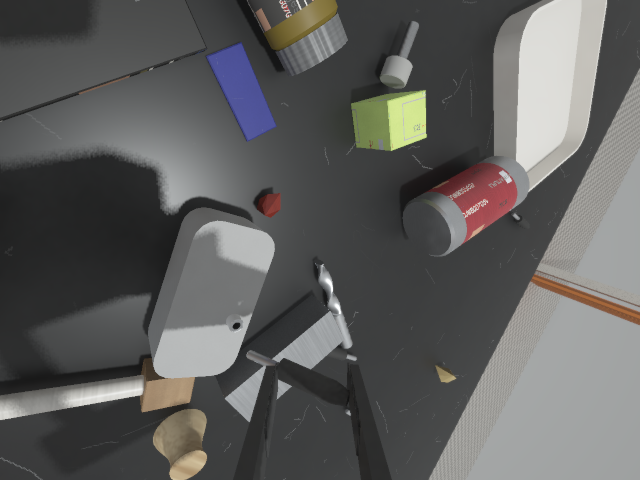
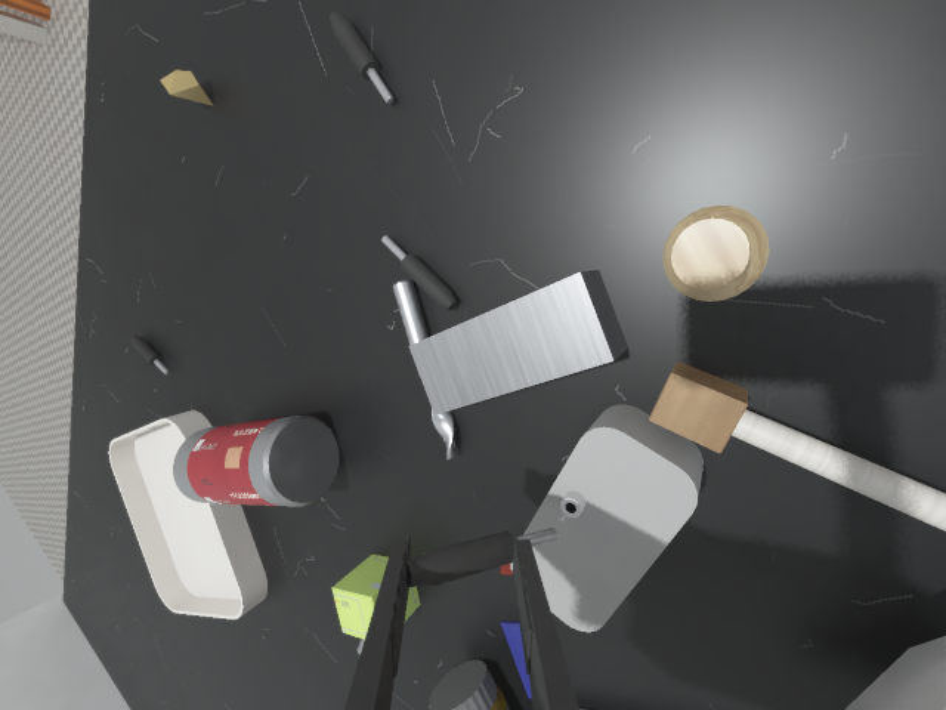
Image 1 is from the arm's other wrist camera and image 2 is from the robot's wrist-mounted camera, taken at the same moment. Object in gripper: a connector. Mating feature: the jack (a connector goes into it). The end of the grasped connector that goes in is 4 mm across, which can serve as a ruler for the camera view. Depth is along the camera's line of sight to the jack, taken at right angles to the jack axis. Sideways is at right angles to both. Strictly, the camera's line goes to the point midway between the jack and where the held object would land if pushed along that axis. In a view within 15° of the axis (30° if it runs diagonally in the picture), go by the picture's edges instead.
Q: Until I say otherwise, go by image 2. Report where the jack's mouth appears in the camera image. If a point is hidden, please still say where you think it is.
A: [570, 508]
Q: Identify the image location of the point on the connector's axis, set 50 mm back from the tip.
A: [411, 574]
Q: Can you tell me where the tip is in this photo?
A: [555, 533]
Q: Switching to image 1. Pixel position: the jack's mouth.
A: [236, 325]
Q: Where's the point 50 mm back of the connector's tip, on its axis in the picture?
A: [346, 398]
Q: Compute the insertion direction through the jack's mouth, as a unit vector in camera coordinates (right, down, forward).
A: [-0.54, -0.31, 0.78]
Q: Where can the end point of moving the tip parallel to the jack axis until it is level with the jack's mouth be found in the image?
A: [234, 330]
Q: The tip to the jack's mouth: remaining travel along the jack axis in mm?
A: 21 mm
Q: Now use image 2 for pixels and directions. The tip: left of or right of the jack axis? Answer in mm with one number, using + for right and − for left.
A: 0
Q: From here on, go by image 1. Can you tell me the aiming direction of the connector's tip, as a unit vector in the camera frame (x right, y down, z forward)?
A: [-0.90, -0.23, 0.37]
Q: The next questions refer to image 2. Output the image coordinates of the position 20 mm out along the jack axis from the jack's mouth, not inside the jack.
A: [551, 537]
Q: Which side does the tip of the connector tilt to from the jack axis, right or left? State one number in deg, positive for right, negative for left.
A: 30
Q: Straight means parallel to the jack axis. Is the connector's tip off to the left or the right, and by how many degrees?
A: The right, 30°
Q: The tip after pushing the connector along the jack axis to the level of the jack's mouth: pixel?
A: [574, 503]
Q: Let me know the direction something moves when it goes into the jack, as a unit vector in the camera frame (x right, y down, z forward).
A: [0.50, -0.19, 0.84]
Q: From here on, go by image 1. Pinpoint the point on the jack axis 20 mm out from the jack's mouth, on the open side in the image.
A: [250, 348]
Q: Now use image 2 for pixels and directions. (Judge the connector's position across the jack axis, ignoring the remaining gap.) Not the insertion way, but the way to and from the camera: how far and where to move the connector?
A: 3 mm farther from the camera
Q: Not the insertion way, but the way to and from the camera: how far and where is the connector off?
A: 3 mm too close to the camera
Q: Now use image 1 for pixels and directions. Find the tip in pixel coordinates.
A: [248, 353]
